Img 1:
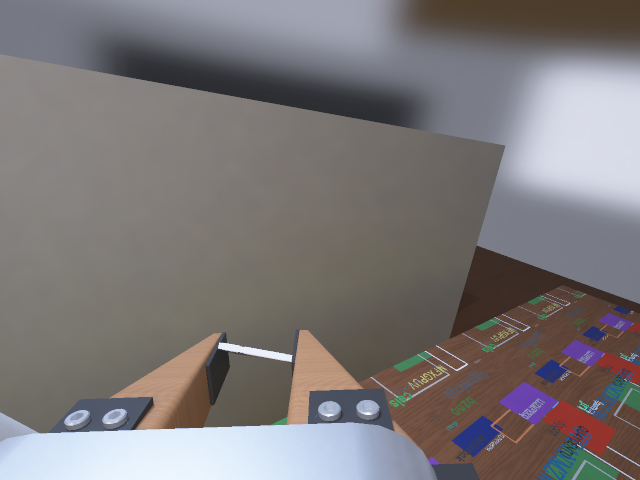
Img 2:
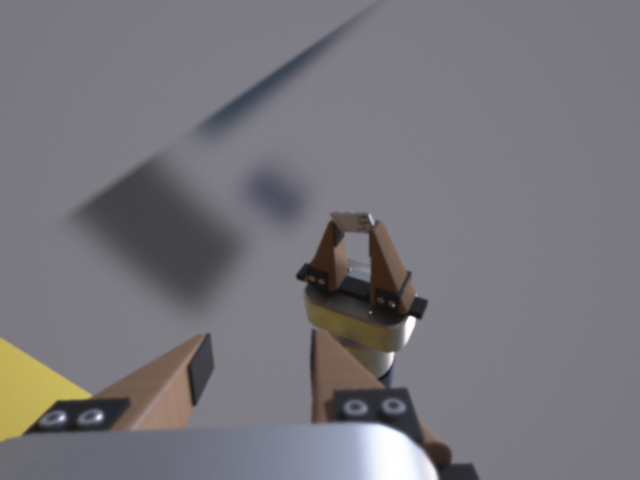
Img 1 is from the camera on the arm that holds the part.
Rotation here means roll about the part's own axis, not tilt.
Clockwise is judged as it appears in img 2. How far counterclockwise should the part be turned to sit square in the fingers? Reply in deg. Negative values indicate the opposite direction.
-12

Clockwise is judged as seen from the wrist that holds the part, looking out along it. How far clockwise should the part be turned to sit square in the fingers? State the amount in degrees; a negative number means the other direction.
-12

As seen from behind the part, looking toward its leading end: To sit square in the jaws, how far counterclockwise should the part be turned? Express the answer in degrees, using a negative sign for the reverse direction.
+12
